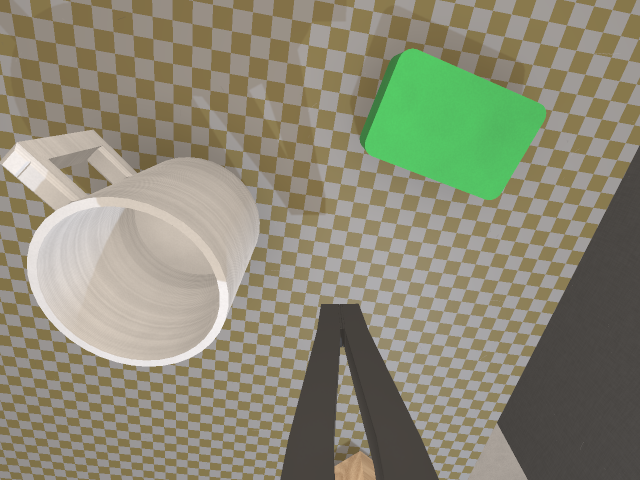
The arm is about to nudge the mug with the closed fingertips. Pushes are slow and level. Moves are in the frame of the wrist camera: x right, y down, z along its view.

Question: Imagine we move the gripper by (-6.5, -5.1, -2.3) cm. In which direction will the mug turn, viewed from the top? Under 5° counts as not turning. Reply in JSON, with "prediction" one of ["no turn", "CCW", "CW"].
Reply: {"prediction": "CCW"}
